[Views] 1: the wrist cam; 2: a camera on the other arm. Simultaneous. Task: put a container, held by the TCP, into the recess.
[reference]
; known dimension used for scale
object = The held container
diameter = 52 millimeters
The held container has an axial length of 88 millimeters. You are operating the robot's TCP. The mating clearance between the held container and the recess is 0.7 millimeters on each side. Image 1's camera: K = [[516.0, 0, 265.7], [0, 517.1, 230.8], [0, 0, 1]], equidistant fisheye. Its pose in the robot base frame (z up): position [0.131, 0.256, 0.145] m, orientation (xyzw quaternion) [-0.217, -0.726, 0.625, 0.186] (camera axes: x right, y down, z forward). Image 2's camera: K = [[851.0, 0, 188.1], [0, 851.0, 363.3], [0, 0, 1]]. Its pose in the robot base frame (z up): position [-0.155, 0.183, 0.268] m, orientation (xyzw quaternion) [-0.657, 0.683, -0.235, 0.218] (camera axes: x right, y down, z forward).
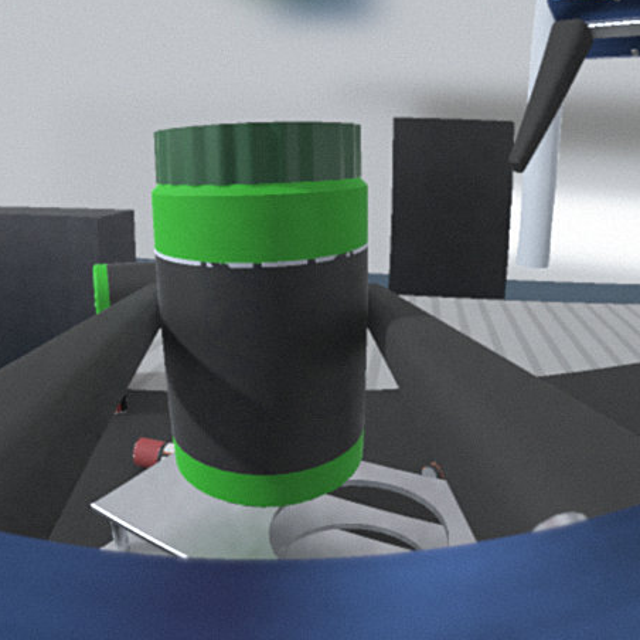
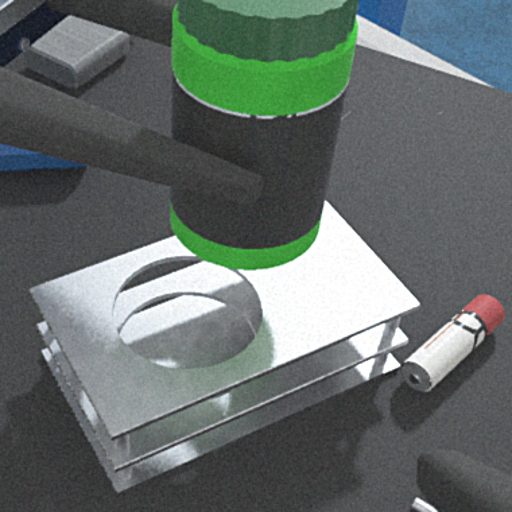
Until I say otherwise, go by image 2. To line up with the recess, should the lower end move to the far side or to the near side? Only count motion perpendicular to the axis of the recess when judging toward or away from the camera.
Near side
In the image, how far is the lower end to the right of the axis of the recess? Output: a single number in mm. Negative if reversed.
18
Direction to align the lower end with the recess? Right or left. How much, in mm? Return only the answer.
Left, 18 mm
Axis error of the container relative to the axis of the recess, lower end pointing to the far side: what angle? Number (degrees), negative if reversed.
-2
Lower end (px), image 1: (269, 454)
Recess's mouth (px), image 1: (359, 530)
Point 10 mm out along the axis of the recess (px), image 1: (362, 505)
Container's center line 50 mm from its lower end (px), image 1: (262, 284)
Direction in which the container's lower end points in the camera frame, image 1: [0.03, 0.99, 0.15]
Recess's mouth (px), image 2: (187, 309)
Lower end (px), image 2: (244, 221)
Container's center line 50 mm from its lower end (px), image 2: (257, 95)
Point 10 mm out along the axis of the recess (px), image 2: (188, 290)
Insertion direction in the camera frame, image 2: [-0.01, 0.61, 0.79]
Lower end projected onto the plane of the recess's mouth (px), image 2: (240, 270)
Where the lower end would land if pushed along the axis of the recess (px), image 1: (268, 518)
